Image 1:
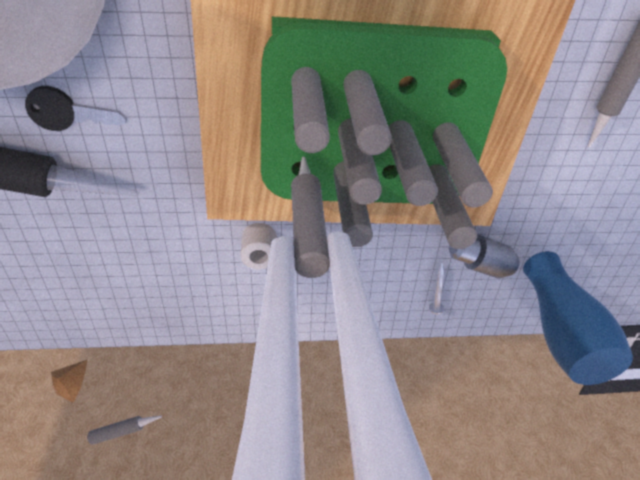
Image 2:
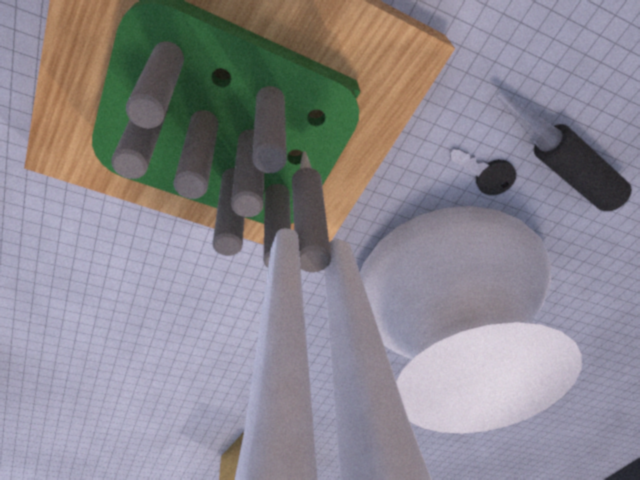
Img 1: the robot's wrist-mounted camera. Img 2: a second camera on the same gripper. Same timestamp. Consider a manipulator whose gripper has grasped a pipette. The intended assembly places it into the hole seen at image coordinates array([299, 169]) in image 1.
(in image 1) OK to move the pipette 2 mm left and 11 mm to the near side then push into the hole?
Not yet. That move goes the wrong way. Move the pipette 2 mm left and 11 mm to the far side. Then guide it straight in.
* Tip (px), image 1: [303, 158]
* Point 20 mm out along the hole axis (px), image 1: [301, 196]
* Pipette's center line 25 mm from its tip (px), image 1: [306, 194]
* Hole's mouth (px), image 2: [316, 117]
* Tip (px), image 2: [304, 152]
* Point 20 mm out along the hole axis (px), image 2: [319, 143]
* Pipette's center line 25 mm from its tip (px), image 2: [307, 188]
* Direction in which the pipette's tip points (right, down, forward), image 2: [-0.07, -0.65, 0.76]
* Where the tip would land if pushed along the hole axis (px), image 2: [303, 140]
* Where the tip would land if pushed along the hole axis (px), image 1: [302, 145]
